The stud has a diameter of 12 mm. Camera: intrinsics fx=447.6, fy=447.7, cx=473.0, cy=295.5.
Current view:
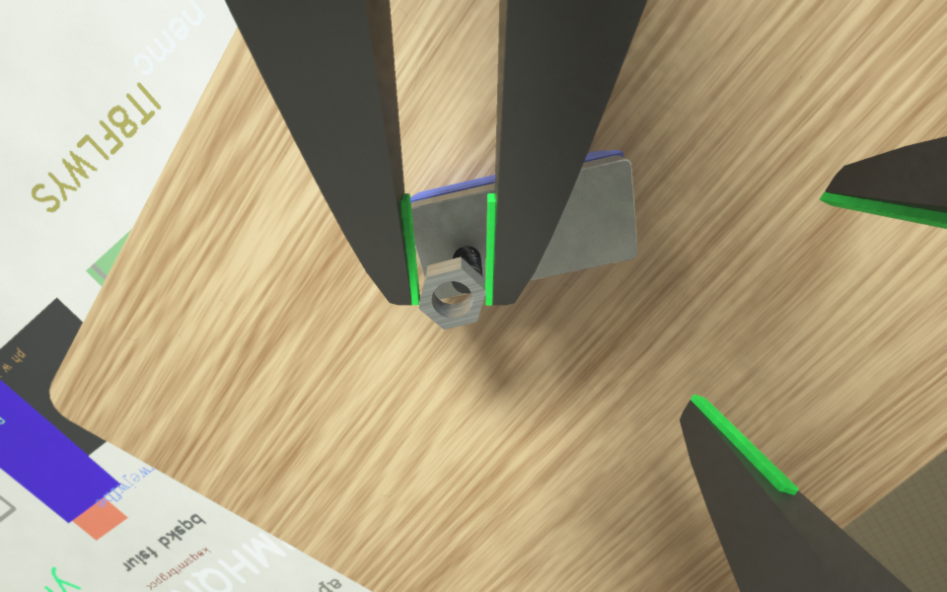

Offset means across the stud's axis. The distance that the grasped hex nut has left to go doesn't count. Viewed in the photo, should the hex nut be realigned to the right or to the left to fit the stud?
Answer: Right
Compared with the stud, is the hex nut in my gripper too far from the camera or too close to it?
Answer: It's too close to the camera.
